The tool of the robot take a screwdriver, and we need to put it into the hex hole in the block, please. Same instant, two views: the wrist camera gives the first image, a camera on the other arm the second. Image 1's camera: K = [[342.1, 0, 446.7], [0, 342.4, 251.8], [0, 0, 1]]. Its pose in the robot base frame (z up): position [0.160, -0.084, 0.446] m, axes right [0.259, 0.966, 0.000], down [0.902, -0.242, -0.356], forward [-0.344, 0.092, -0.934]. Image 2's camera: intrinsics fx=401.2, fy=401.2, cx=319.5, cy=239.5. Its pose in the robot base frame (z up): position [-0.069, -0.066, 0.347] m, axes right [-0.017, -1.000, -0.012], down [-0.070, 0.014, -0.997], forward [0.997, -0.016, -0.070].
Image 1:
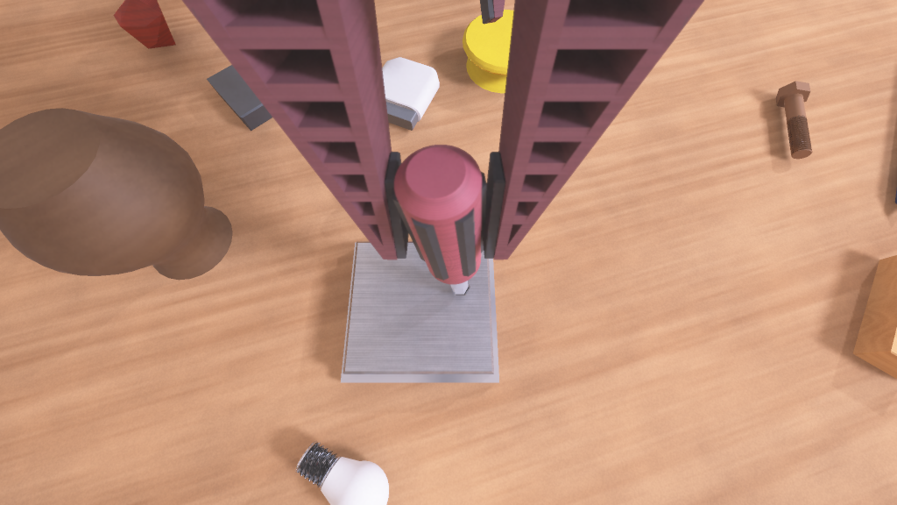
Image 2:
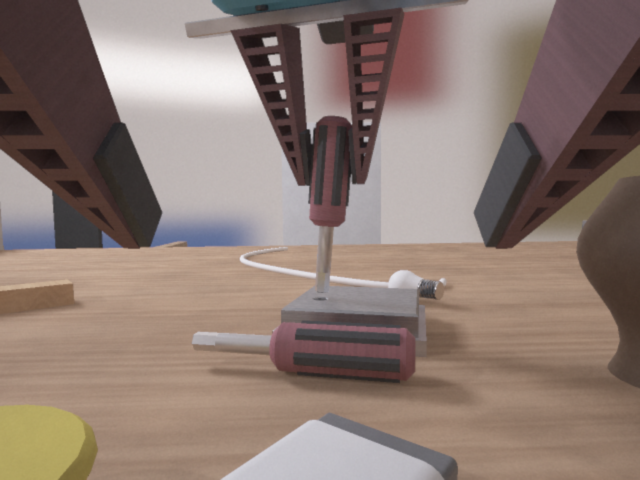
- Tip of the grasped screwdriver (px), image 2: (321, 291)
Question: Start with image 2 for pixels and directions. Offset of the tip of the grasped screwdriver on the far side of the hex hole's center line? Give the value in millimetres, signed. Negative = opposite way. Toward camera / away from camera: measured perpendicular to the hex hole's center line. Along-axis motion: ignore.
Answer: 0.8
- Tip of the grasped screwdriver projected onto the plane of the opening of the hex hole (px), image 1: (459, 289)
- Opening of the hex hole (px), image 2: (320, 298)
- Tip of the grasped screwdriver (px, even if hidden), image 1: (459, 287)
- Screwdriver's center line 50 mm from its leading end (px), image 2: (329, 189)
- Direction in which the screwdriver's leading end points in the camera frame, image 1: [0.09, 0.36, 0.93]
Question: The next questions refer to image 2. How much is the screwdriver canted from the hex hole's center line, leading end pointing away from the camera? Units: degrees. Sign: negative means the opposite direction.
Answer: 1
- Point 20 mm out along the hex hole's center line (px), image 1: (462, 273)
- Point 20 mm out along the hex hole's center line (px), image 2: (320, 258)
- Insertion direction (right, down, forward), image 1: [0.00, 0.36, 0.93]
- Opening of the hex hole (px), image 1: (460, 287)
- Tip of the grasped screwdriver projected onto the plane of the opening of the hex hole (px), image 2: (321, 298)
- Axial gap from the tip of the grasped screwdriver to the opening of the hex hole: 3.4 mm
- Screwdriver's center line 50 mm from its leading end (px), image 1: (449, 240)
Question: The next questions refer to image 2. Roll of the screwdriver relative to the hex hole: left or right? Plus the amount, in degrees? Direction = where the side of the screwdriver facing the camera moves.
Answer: 0 deg
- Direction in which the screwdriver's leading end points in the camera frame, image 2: [-0.07, 0.99, 0.10]
